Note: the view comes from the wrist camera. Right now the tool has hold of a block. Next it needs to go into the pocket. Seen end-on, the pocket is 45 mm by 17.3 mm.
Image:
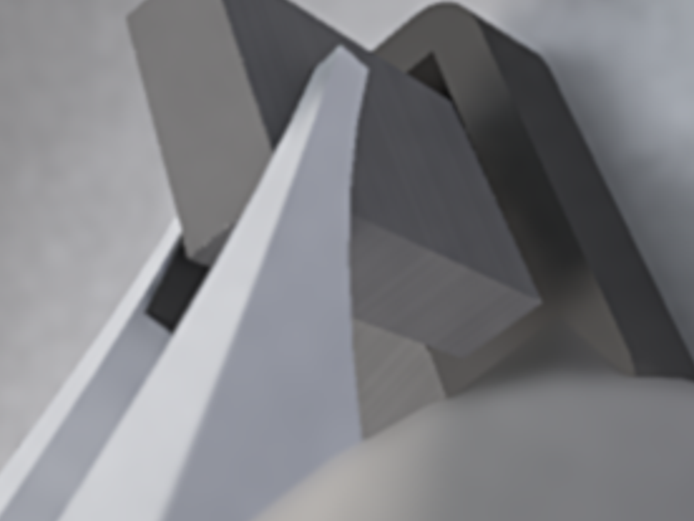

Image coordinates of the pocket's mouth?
[436, 166]
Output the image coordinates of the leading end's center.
[457, 224]
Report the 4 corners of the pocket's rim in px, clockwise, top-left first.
[368, 102], [432, 50], [512, 237], [439, 291]
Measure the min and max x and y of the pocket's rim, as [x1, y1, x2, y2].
[368, 50, 512, 291]
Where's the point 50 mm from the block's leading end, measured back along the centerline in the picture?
[250, 119]
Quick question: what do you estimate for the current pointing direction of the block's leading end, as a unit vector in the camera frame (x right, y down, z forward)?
[0.52, 0.34, 0.78]
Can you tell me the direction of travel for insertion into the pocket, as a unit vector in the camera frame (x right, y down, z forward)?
[0.55, 0.30, 0.78]
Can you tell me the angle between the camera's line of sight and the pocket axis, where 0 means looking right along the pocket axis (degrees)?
43°
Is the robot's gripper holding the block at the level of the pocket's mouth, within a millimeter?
No
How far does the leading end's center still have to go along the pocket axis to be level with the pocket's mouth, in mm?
9.2 mm
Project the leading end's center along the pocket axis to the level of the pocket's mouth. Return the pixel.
[488, 237]
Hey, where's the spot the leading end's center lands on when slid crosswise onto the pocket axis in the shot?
[404, 151]
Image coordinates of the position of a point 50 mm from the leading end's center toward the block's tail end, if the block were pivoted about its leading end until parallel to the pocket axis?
[241, 135]
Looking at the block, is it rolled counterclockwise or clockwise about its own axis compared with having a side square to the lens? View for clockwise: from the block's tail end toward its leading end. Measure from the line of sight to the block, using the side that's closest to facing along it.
Clockwise
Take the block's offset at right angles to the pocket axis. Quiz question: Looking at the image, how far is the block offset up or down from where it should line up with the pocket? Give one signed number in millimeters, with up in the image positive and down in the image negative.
-8.0 mm
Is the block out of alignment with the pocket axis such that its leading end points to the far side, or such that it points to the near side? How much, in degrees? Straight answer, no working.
0°
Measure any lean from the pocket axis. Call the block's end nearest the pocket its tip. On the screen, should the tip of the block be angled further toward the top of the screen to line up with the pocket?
Yes
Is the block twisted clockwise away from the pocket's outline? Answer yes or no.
No
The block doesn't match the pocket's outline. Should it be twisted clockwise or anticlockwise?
clockwise
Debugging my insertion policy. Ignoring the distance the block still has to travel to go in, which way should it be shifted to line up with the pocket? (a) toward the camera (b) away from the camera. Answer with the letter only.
b
